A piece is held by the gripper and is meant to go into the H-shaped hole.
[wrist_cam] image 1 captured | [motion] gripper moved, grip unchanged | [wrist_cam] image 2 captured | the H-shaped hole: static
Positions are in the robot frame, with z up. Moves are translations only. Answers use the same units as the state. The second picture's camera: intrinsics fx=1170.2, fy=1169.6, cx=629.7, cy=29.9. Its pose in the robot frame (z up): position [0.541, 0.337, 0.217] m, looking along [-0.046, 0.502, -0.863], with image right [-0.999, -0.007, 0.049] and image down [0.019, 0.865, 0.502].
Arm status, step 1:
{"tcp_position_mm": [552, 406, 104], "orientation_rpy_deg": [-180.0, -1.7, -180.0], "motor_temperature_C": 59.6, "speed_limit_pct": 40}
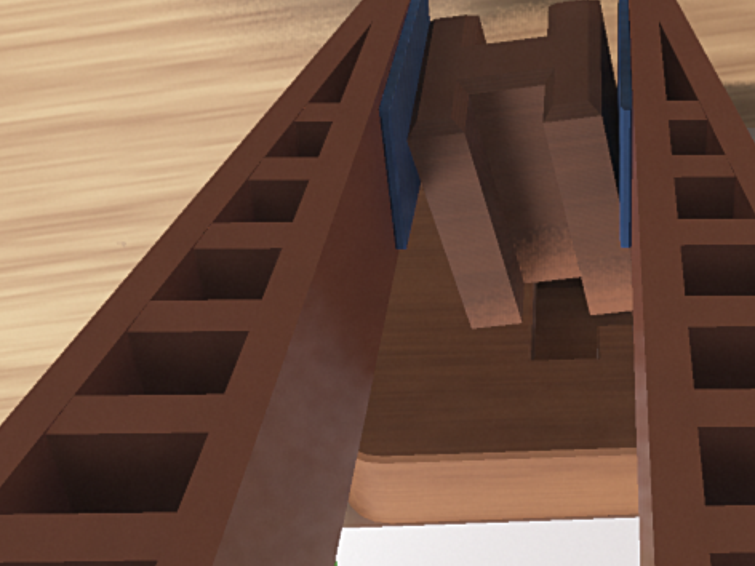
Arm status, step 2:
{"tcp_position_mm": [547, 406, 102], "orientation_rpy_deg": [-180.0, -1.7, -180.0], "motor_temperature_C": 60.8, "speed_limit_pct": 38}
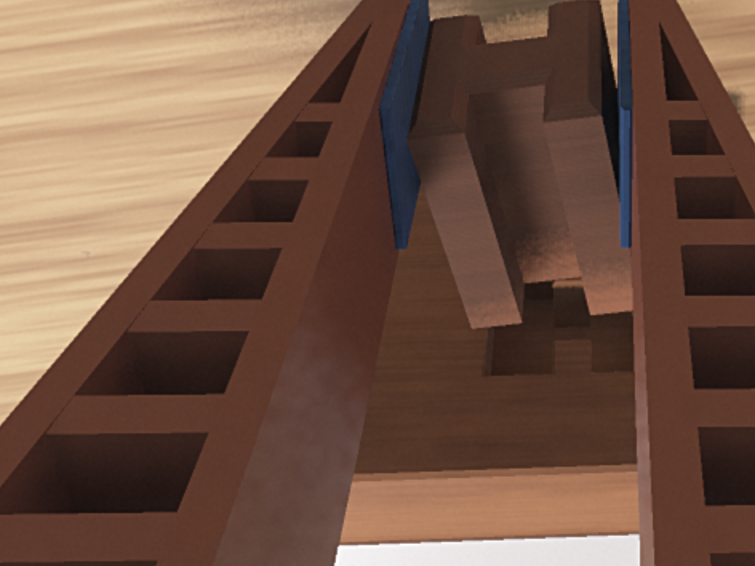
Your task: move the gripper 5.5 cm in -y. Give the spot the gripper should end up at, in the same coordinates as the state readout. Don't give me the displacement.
[547, 351, 102]

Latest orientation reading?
[-180.0, -1.7, -180.0]

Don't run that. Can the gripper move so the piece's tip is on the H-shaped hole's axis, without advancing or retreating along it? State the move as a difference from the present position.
[-1, 0, -10]
